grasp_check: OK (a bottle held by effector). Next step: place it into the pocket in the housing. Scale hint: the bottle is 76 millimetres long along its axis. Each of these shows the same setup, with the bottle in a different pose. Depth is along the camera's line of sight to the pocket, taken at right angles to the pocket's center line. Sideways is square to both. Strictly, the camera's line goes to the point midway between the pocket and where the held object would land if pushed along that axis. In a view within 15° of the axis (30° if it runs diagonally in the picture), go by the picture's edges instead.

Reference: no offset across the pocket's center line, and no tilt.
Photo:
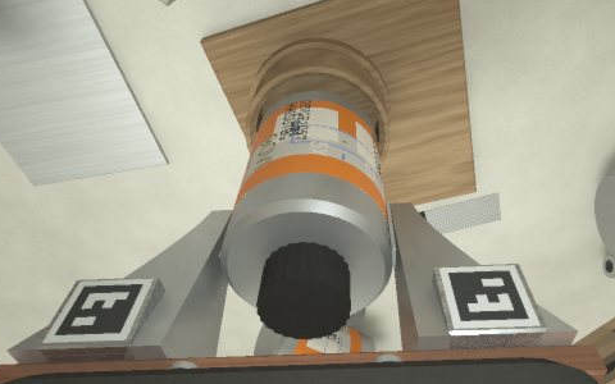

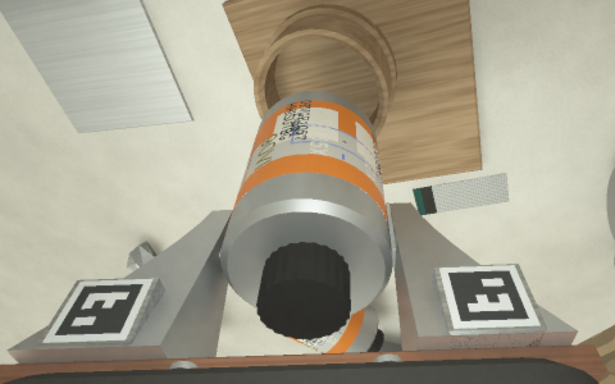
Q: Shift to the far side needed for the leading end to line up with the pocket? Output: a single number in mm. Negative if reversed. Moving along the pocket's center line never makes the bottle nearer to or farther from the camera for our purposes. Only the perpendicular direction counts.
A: -4.7
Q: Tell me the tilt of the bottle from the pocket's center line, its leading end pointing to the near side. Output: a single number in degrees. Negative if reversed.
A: -4
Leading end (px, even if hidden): (317, 147)
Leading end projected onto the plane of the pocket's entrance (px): (328, 117)
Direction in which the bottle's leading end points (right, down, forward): [-0.01, -0.66, 0.75]

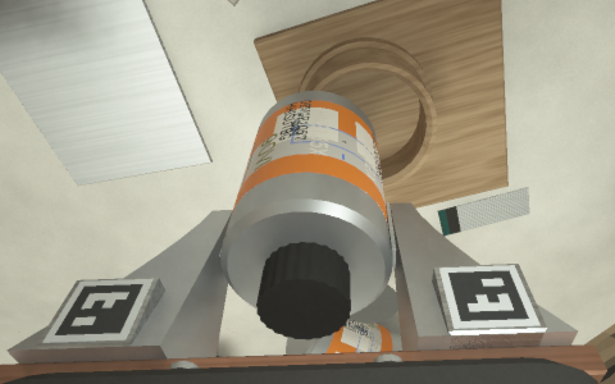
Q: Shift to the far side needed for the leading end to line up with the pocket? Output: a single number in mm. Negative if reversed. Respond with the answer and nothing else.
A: 2.3
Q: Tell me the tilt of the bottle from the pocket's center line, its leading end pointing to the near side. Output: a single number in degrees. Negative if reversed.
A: 2
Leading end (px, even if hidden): (317, 147)
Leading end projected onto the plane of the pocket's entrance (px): (318, 131)
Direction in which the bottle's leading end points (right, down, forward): [-0.01, -0.66, 0.75]

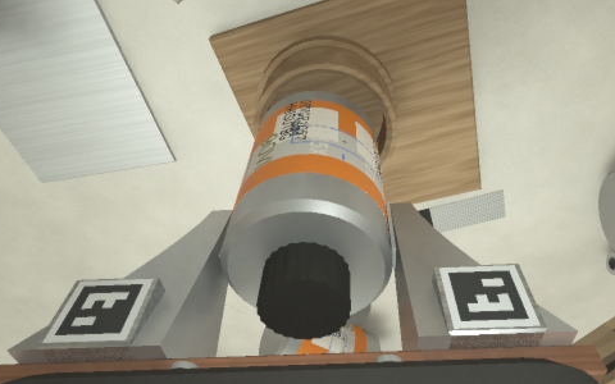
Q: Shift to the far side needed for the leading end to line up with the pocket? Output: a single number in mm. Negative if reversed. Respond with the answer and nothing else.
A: -0.5
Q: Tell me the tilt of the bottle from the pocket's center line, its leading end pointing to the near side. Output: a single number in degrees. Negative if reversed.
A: 0
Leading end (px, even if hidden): (317, 147)
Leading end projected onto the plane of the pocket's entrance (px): (318, 137)
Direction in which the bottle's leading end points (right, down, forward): [-0.01, -0.66, 0.75]

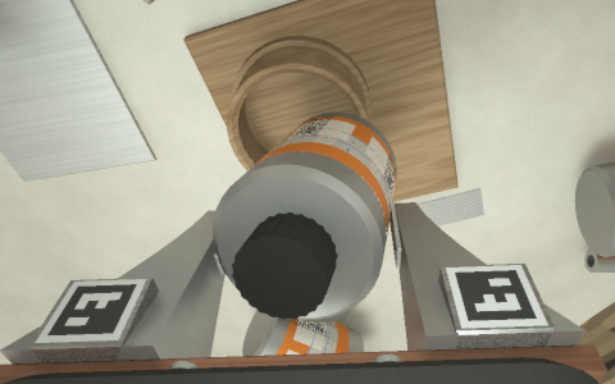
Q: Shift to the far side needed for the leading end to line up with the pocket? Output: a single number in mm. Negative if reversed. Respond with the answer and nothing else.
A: -6.6
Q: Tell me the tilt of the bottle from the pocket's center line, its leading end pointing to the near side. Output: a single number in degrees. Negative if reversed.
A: -12
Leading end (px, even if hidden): (339, 170)
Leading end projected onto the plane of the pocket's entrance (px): (339, 154)
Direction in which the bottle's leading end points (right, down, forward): [0.16, -0.46, 0.87]

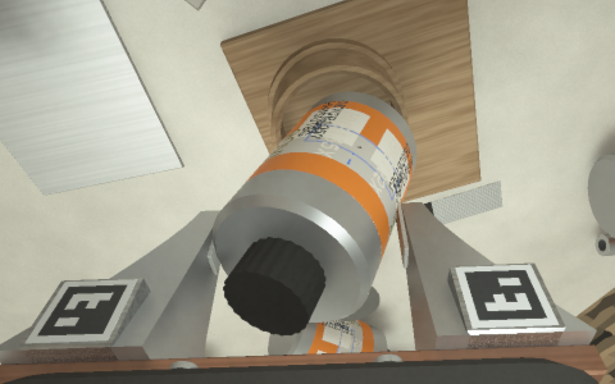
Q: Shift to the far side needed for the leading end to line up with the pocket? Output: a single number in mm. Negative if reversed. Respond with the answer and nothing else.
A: 1.4
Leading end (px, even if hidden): (357, 148)
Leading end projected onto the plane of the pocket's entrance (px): (353, 129)
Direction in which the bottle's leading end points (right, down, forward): [0.30, -0.63, 0.71]

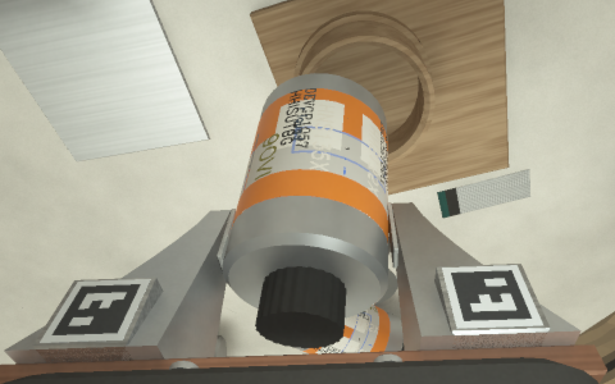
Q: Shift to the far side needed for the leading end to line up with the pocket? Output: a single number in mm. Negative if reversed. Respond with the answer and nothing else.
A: 2.9
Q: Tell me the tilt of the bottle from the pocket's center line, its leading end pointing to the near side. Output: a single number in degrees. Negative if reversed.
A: 13
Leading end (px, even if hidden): (324, 126)
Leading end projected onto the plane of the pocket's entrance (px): (325, 103)
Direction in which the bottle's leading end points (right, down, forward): [0.05, -0.81, 0.58]

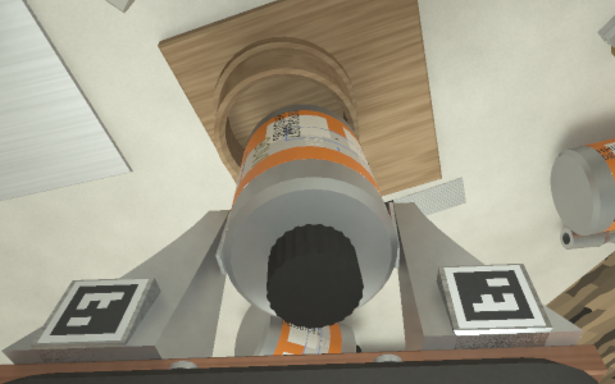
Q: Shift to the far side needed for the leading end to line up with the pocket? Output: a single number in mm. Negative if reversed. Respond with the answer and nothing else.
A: -5.1
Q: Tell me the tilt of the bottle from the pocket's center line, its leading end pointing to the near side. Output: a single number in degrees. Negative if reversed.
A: -11
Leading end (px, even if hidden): (304, 161)
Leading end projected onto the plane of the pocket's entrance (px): (302, 151)
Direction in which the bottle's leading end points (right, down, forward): [-0.12, -0.54, 0.83]
